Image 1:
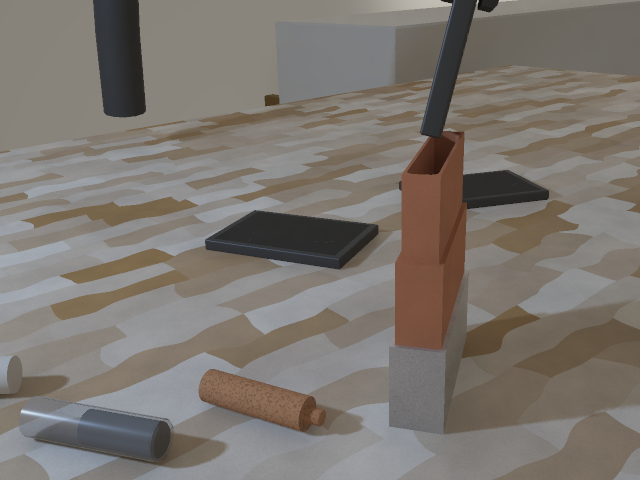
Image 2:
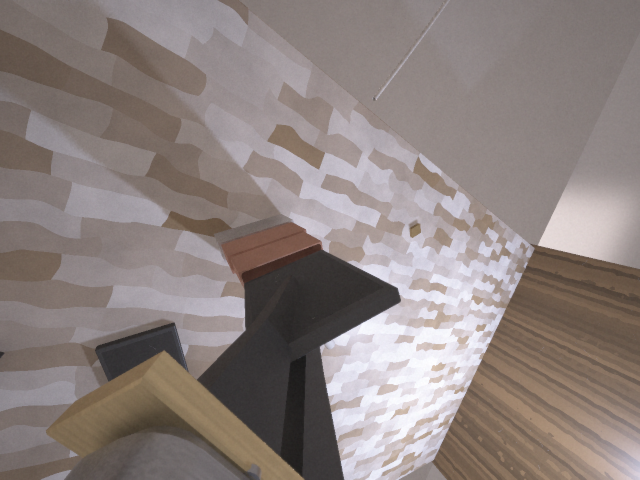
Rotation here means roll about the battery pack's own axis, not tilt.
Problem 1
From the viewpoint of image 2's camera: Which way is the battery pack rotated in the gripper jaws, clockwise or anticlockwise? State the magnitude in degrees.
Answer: clockwise, 14°
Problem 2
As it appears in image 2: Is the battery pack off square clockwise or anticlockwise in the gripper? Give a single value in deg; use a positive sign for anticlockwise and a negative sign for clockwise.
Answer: -14
